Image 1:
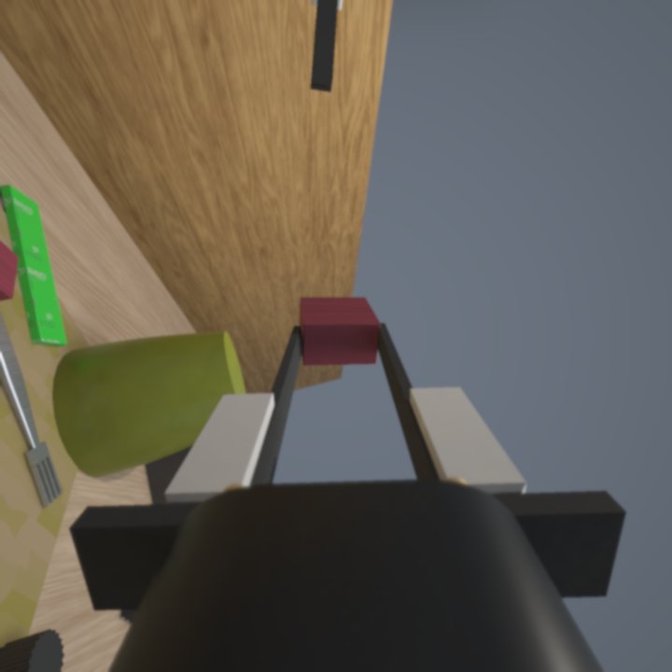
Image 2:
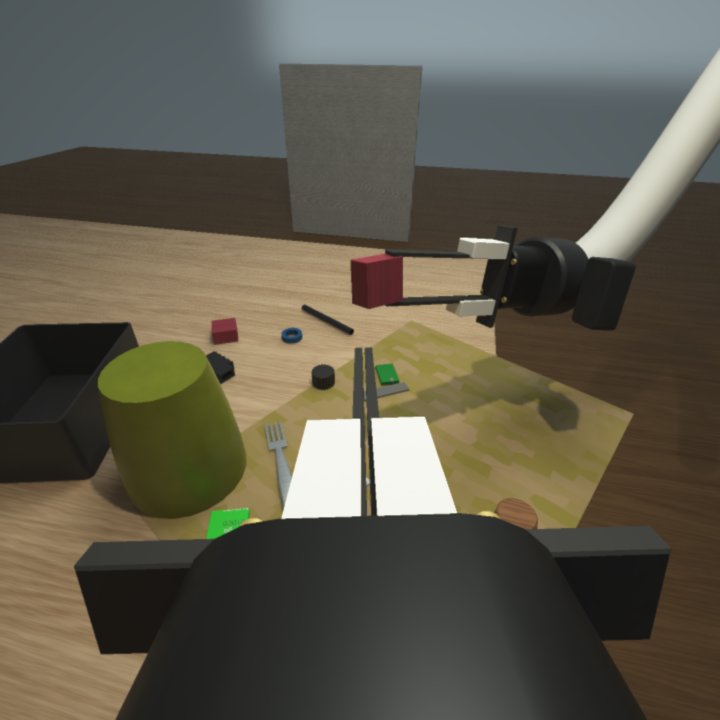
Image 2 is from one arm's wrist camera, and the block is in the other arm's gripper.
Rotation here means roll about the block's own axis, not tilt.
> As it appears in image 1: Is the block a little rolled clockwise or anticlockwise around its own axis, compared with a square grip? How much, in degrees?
Clockwise, 5°

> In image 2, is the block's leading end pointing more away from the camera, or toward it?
Toward

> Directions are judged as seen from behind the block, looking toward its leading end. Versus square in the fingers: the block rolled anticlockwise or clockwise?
Clockwise
